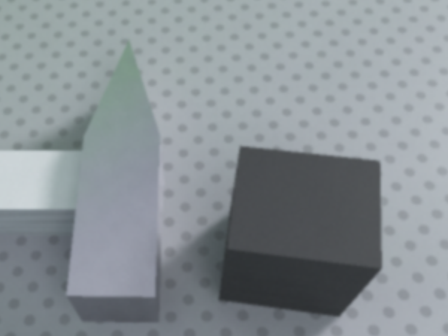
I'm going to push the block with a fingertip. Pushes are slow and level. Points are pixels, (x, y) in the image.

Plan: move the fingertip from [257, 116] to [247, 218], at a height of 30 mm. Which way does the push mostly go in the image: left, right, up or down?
down

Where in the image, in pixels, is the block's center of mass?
[292, 236]

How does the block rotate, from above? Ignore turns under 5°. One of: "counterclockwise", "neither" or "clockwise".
counterclockwise
